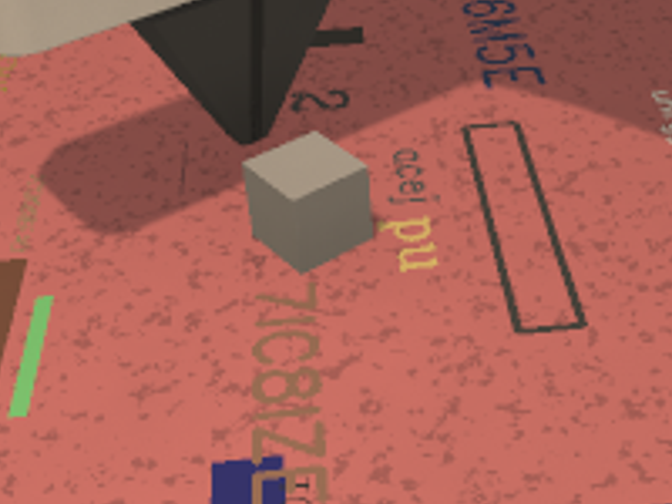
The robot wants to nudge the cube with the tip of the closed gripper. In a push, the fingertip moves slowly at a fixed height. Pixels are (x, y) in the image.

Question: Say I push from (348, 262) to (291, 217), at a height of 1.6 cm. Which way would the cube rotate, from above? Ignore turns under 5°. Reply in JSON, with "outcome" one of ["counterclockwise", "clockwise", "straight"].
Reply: {"outcome": "clockwise"}

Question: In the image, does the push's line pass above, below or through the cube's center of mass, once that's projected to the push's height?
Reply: Below it

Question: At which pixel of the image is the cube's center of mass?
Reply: (308, 201)
